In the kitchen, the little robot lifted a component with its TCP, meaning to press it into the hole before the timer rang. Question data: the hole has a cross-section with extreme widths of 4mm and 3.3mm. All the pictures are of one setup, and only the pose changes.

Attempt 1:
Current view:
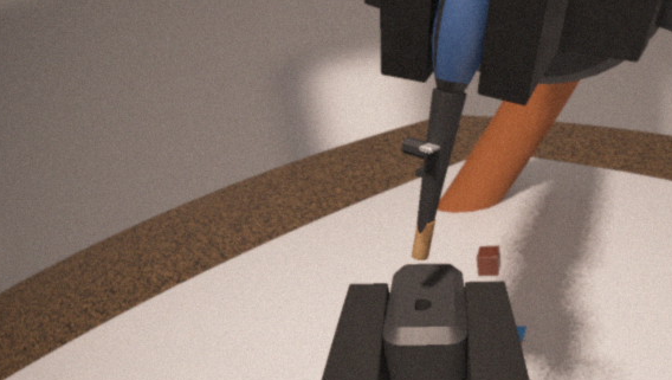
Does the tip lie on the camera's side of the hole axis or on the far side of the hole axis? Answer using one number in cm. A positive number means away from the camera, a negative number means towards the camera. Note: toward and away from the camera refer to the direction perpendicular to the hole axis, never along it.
+0.31
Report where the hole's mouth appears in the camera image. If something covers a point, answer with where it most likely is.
[421, 304]

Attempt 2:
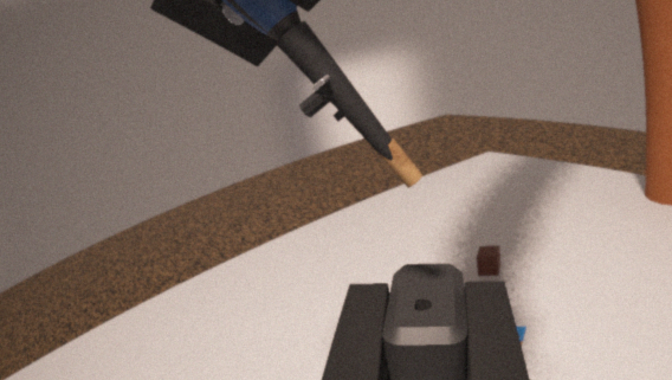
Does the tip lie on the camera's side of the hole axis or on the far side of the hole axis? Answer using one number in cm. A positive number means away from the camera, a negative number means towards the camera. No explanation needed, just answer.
-0.22
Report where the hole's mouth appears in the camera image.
[421, 304]

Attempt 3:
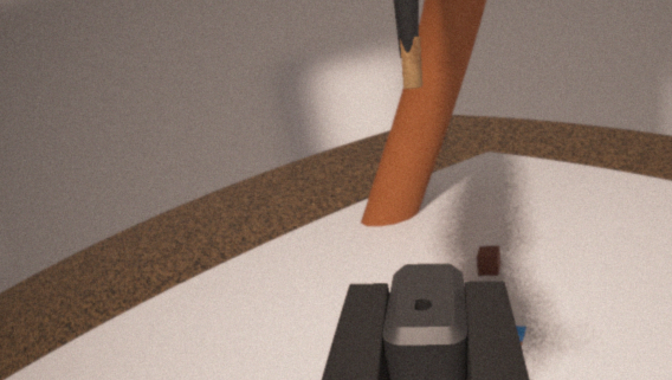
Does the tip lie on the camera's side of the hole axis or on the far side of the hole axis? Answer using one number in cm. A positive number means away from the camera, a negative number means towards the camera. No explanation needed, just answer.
-0.32
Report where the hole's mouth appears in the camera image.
[421, 304]

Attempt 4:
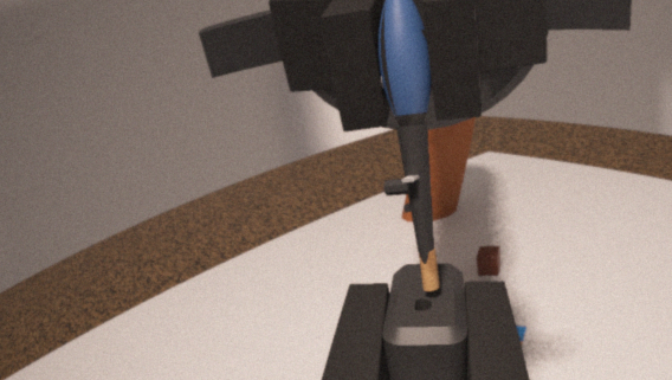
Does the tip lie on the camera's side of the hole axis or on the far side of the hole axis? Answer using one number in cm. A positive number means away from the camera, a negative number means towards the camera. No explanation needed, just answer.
+0.26
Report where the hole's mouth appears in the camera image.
[421, 304]

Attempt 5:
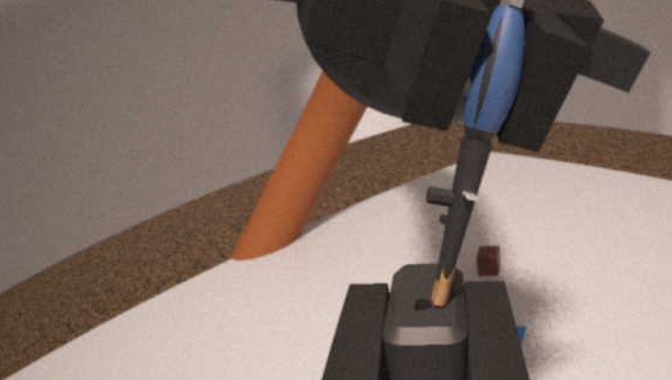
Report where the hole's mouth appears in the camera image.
[421, 304]

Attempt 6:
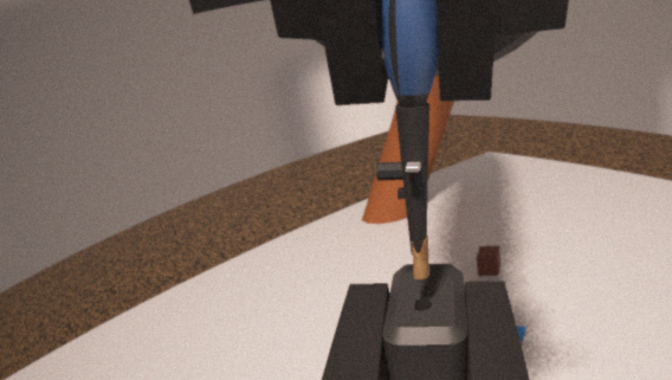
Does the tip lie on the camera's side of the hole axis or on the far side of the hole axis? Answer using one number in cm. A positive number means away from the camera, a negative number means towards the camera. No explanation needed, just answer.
0.00
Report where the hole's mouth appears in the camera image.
[421, 304]

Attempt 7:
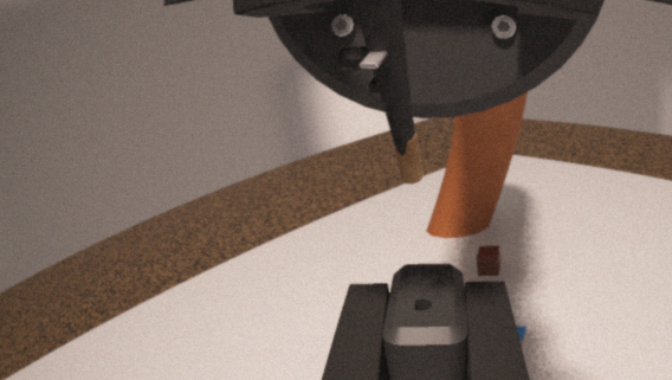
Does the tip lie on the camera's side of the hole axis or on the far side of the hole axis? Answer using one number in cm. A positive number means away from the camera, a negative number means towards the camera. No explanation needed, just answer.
-0.77
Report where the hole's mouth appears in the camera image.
[421, 304]
